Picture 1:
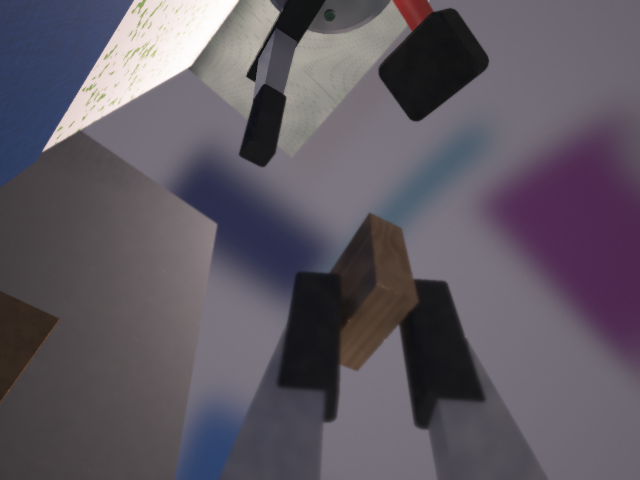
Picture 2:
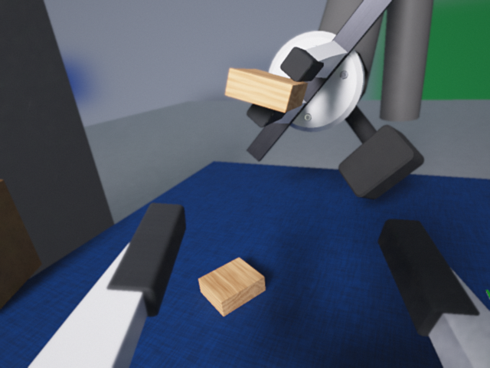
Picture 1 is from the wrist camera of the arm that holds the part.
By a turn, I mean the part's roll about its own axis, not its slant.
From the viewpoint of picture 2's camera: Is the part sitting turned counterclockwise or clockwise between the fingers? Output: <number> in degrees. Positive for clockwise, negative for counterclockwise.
-24

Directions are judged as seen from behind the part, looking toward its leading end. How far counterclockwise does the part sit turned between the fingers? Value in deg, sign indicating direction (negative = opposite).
-24

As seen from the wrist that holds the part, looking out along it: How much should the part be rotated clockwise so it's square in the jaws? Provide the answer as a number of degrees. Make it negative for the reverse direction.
-24

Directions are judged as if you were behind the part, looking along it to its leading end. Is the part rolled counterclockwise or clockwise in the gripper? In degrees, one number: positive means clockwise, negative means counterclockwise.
24

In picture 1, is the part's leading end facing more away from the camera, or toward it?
away
